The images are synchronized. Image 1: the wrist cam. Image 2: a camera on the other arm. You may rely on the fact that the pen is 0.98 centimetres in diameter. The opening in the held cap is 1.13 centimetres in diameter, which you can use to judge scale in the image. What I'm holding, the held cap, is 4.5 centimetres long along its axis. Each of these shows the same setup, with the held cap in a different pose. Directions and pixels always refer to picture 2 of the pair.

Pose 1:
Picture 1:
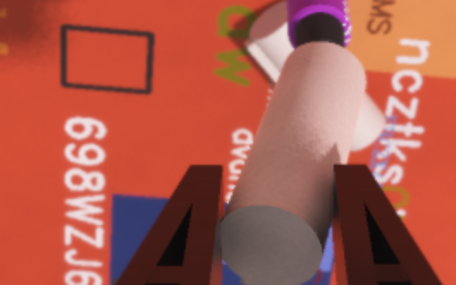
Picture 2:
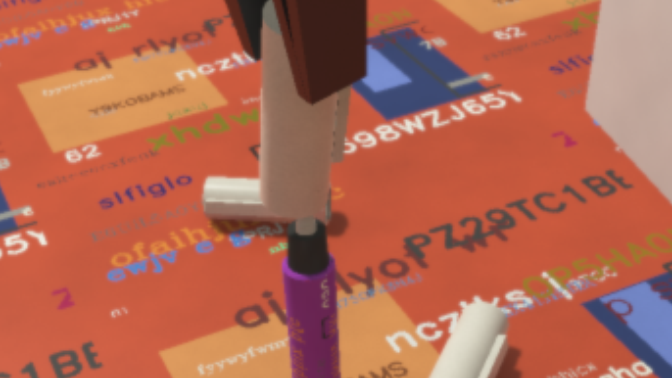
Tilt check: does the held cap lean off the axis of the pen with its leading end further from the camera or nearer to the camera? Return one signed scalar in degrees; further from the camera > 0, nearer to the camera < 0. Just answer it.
11
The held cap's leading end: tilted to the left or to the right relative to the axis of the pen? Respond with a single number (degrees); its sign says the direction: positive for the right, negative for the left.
-6
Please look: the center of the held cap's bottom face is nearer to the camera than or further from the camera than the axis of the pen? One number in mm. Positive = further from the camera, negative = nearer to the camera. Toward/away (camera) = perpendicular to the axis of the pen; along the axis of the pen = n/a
-1.2

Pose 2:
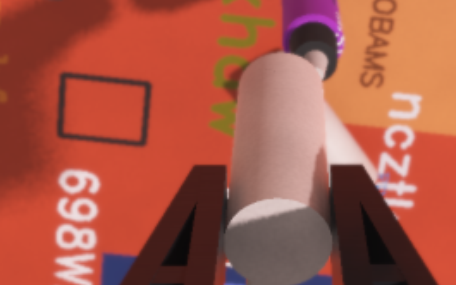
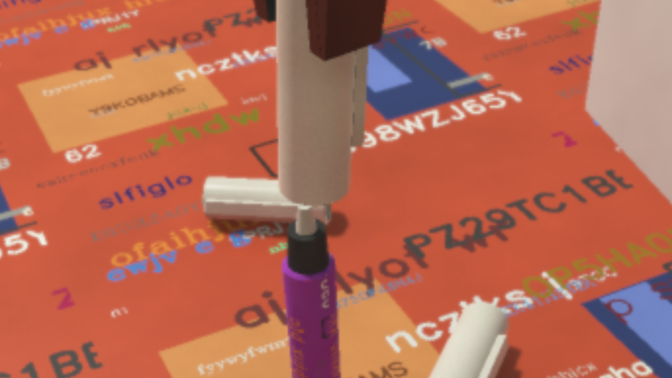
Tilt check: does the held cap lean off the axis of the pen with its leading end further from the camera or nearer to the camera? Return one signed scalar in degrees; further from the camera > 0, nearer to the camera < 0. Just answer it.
-1
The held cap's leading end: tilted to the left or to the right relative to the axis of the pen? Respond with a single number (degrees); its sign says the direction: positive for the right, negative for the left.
-4
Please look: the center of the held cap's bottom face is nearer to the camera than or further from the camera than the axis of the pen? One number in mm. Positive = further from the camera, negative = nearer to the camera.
-6.3
